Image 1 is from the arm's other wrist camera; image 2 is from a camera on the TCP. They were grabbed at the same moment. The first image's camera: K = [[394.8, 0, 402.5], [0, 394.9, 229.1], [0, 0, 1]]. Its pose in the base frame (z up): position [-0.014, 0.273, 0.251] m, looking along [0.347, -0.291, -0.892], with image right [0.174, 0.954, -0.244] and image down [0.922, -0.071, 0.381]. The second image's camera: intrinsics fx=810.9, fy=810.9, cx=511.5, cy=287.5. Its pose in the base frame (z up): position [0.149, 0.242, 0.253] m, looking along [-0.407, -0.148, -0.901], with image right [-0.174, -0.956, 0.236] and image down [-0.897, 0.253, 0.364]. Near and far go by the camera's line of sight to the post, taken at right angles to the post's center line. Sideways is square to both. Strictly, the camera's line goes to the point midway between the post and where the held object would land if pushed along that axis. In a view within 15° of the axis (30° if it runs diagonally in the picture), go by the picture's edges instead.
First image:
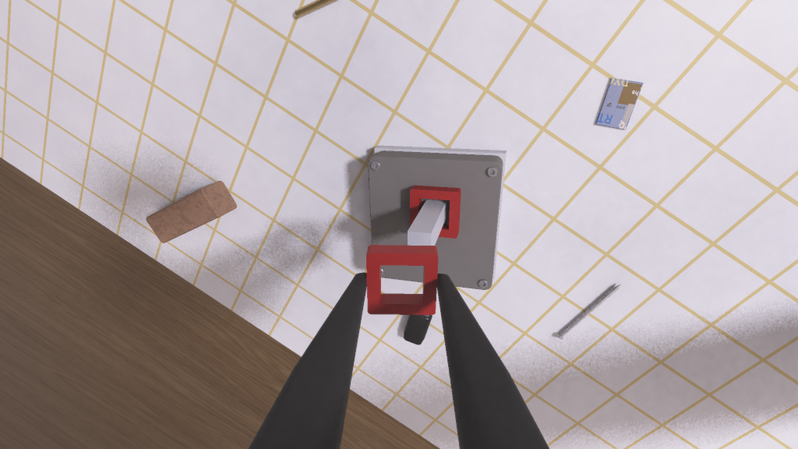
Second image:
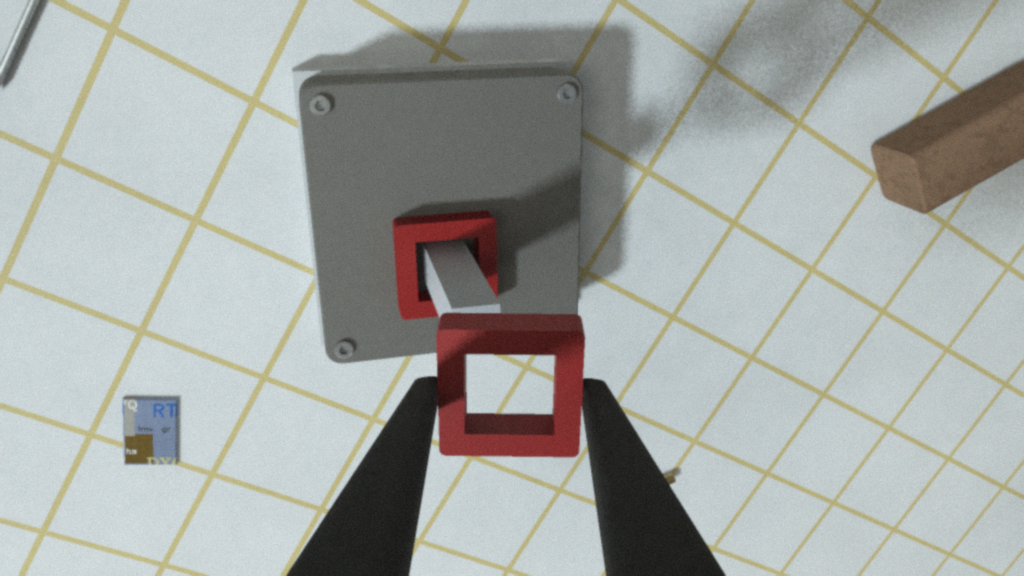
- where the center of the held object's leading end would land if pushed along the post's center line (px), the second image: (481, 320)
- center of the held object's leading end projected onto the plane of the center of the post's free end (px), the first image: (416, 246)
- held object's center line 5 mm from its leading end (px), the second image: (510, 387)

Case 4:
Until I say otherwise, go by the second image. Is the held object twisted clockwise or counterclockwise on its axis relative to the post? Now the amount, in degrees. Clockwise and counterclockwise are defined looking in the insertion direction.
clockwise, 1°
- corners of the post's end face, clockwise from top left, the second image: (451, 308), (500, 303), (500, 347), (453, 353)
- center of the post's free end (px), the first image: (419, 243)
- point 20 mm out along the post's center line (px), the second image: (494, 365)

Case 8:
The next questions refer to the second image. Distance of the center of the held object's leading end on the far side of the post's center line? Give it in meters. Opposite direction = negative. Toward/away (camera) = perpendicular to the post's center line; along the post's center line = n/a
-0.001

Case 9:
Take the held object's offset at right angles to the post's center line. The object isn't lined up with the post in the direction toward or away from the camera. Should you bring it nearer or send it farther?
Farther
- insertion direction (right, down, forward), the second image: [-0.24, -0.36, 0.90]
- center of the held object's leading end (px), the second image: (510, 375)
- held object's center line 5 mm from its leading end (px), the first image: (402, 281)

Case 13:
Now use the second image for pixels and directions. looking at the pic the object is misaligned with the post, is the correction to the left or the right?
to the left

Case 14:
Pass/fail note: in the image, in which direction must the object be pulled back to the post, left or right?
Left
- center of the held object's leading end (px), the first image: (402, 275)

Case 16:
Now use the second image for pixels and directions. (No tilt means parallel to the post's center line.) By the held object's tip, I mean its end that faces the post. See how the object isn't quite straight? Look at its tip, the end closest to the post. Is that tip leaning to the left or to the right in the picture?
Right

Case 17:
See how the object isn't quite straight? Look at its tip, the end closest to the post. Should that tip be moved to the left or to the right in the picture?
Left
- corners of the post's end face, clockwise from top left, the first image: (407, 231), (431, 233), (430, 255), (407, 252)
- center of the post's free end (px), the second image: (476, 328)
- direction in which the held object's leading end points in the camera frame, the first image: [0.00, -0.38, 0.92]
